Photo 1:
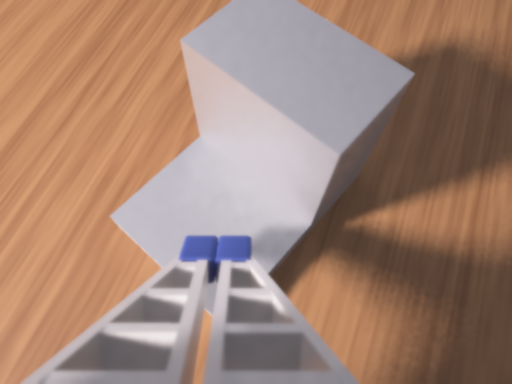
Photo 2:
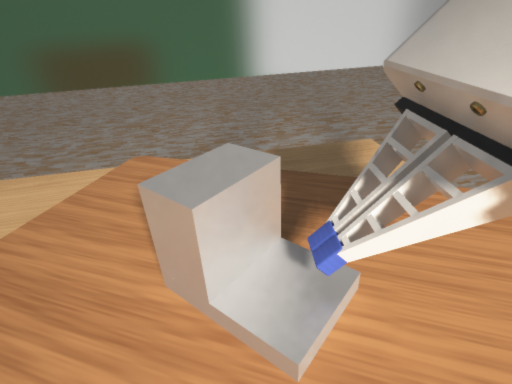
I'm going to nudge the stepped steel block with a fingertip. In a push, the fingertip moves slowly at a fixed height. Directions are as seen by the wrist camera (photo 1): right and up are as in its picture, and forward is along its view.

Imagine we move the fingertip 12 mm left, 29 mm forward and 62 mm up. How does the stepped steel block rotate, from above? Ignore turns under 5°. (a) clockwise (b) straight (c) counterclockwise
a

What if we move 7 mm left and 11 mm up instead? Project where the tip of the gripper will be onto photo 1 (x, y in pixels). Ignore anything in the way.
(198, 211)
